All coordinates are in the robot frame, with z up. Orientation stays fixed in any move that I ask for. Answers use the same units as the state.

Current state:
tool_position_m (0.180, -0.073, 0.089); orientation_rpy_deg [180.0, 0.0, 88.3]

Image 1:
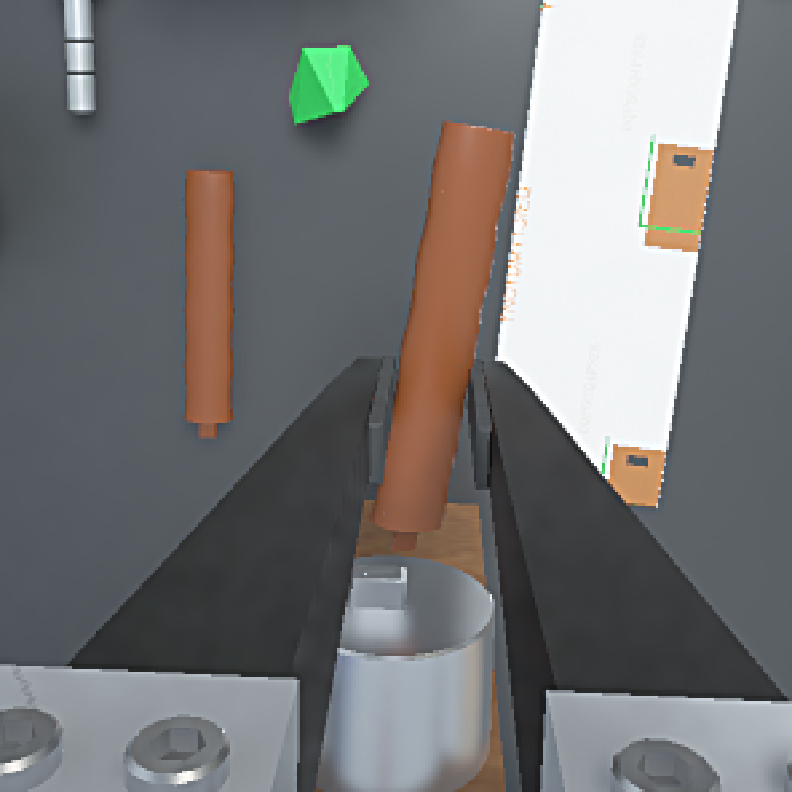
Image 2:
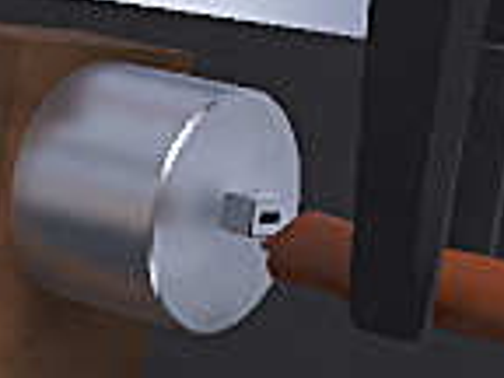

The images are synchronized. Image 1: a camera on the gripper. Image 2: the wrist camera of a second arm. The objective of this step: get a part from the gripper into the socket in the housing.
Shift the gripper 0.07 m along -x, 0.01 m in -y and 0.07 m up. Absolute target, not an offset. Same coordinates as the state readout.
(0.110, -0.083, 0.159)
